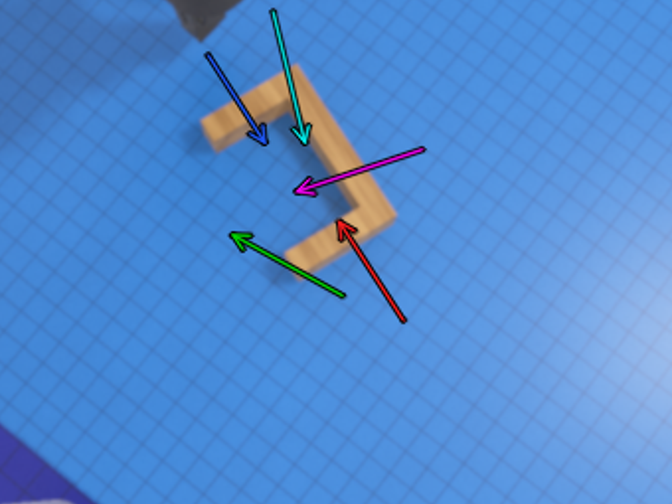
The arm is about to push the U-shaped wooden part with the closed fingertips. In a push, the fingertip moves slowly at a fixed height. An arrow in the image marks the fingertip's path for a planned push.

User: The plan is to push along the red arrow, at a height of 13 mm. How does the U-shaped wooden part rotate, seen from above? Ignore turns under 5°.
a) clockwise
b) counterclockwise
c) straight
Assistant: c
